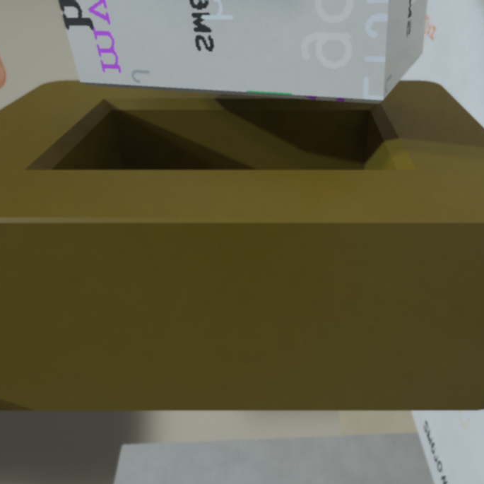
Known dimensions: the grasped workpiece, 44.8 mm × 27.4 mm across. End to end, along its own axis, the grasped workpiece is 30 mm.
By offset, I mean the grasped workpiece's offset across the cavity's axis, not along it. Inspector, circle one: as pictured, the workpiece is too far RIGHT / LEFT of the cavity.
Right

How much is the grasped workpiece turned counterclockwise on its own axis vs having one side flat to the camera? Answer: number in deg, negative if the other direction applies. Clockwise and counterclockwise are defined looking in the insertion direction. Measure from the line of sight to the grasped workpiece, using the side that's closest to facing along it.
-26

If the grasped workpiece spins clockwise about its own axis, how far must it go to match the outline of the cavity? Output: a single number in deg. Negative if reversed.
-22

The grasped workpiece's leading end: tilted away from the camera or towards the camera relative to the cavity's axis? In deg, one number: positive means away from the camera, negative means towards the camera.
-1

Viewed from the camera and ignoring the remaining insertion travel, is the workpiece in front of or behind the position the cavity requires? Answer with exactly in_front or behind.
behind

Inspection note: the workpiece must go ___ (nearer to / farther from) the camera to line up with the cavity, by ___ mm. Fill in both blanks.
Nearer to, 5 mm

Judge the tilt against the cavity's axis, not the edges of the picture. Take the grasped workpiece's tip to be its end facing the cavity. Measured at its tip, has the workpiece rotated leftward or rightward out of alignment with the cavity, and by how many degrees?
Rightward, 3°

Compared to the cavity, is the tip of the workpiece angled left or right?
Right.

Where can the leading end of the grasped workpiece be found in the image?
(258, 71)

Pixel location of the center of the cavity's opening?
(232, 127)

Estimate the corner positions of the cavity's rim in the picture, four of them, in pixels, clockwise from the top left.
(41, 165), (109, 101), (370, 101), (401, 165)

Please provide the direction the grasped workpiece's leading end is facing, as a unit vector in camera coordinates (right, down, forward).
[0.05, 0.84, 0.54]

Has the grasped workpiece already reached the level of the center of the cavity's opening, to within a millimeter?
no

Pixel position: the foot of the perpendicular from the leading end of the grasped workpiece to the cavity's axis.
(229, 80)

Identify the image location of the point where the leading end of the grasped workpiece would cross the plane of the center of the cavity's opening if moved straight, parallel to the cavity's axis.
(259, 116)
